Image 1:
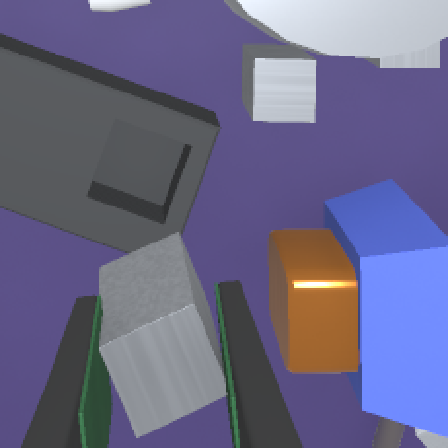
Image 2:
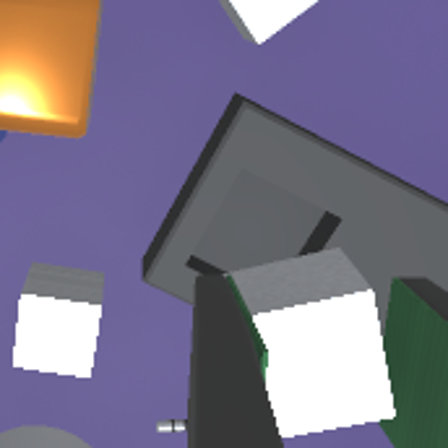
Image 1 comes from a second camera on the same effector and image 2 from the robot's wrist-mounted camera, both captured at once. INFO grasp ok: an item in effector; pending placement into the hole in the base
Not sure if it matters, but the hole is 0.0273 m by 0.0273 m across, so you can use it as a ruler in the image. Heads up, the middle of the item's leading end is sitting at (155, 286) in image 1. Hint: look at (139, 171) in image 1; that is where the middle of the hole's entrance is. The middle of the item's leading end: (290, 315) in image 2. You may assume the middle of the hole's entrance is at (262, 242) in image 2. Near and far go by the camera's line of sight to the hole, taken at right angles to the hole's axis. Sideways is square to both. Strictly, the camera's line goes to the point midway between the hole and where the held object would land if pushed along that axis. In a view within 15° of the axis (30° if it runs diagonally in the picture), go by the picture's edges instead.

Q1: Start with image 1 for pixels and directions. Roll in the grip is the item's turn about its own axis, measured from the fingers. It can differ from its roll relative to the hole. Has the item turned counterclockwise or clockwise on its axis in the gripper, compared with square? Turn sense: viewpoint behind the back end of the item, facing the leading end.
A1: counterclockwise
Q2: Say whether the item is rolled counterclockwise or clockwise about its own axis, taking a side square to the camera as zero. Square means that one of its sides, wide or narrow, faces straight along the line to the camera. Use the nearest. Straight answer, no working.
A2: counterclockwise
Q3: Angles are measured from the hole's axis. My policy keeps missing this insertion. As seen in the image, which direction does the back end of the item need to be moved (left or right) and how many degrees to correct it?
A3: Left, 4 degrees
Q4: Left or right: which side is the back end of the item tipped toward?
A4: Right
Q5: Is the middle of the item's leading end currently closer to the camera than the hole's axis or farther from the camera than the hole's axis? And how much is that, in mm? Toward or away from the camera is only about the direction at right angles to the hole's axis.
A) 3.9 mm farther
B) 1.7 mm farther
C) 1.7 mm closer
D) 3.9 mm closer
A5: A
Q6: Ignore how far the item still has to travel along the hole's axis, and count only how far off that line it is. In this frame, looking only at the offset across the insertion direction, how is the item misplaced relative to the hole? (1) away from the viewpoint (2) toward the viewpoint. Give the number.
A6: 1
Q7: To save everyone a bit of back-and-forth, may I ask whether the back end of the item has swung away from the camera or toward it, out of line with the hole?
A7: Away
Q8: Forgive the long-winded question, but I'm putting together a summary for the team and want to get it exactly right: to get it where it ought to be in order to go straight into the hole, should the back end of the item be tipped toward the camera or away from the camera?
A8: Toward
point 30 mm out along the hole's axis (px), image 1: (137, 215)
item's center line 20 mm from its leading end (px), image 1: (163, 353)
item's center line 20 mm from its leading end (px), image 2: (308, 357)
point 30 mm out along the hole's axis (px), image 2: (284, 286)
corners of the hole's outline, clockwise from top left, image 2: (242, 167), (342, 219), (280, 313), (184, 265)
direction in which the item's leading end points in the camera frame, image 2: [0.13, -0.31, 0.94]
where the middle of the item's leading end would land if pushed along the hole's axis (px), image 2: (246, 225)
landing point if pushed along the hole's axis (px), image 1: (152, 183)
